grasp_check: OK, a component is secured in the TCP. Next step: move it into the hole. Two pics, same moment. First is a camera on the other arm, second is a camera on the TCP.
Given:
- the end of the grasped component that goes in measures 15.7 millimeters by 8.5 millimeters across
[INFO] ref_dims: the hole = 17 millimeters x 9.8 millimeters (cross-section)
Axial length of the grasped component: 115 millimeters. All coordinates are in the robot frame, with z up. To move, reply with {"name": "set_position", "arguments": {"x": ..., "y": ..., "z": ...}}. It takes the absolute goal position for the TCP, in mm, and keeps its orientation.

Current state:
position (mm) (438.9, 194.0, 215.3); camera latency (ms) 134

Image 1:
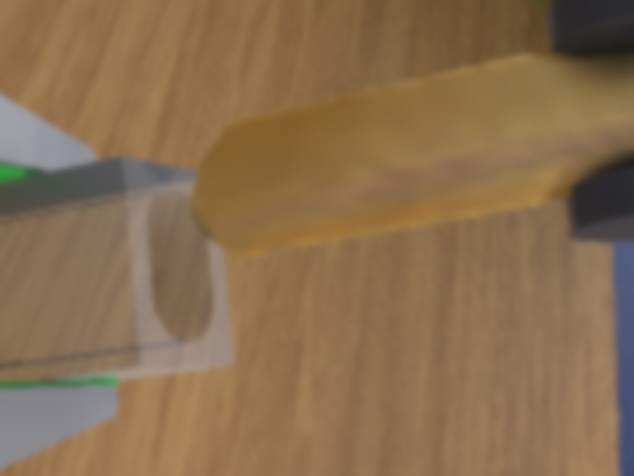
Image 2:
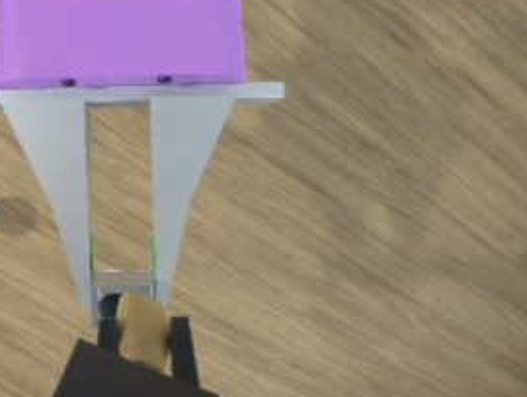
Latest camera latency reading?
134 ms
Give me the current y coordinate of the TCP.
194.0 mm
